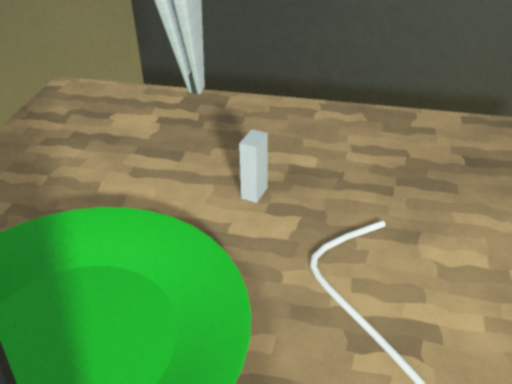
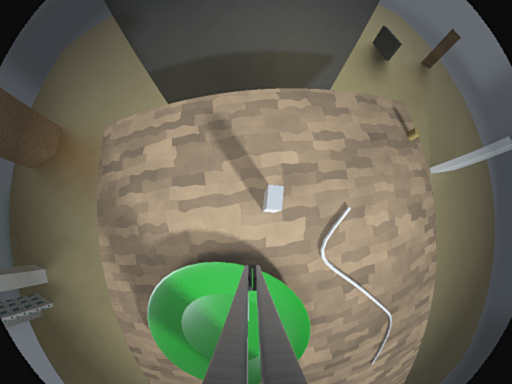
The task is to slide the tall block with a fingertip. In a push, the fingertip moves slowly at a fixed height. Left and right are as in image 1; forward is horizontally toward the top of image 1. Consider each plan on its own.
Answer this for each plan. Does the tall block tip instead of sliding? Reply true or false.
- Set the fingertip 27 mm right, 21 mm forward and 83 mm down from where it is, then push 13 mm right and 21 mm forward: true
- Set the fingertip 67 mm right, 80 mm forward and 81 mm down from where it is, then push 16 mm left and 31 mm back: true
